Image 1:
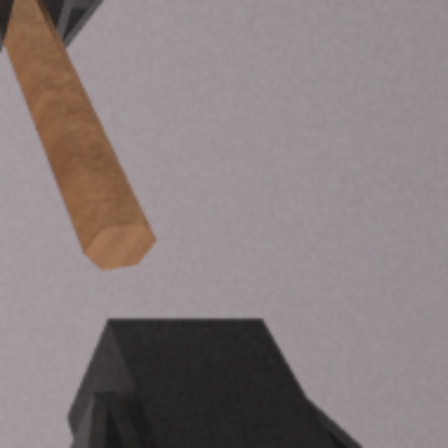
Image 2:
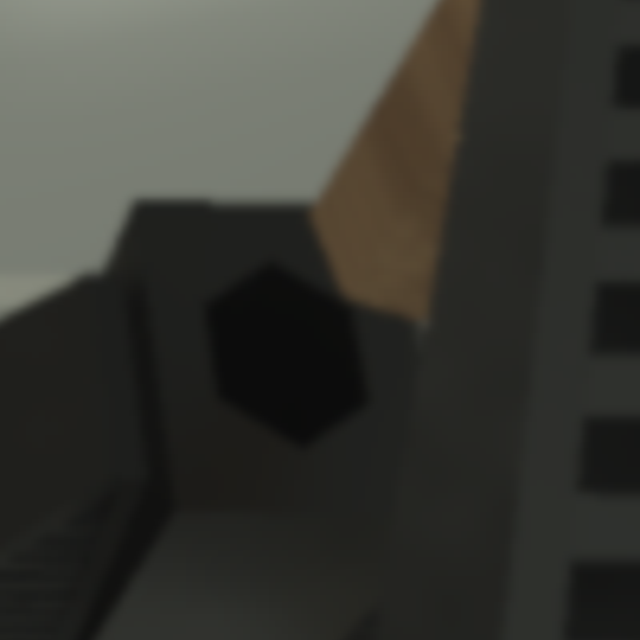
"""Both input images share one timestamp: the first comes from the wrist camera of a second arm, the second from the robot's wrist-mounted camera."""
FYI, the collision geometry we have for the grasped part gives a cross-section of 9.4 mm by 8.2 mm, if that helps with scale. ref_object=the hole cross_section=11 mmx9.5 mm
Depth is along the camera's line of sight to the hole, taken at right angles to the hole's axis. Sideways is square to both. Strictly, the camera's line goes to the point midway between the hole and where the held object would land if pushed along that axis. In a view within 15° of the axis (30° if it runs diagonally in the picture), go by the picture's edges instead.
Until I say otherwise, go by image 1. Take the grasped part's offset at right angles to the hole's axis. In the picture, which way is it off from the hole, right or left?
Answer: right

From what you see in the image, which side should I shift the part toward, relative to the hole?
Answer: The left
